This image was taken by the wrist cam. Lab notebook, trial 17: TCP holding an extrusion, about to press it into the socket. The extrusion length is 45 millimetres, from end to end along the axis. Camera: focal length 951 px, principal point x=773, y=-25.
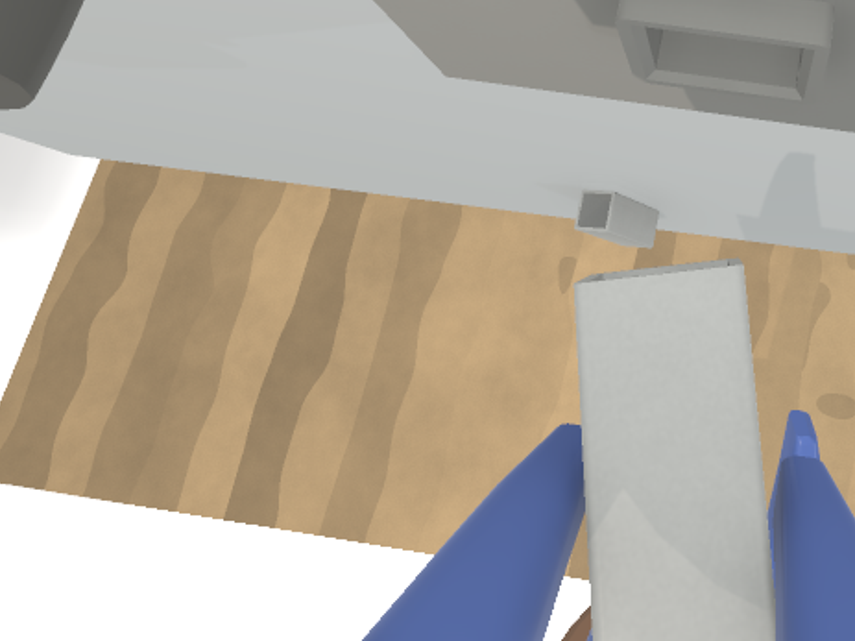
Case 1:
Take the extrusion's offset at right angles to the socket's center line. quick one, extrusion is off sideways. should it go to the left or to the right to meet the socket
to the right

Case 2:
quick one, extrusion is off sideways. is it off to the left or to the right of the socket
to the left

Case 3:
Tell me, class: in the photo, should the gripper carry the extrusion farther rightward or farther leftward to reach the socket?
It should carry it farther rightward.

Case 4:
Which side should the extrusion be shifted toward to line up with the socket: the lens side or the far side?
the lens side

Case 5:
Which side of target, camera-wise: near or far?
Far.

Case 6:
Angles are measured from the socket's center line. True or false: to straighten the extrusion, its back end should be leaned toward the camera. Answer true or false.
true

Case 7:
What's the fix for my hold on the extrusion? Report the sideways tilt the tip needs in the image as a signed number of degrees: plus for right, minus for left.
14°

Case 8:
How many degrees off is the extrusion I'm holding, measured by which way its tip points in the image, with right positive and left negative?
-14°

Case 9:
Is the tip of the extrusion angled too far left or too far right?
Too far left
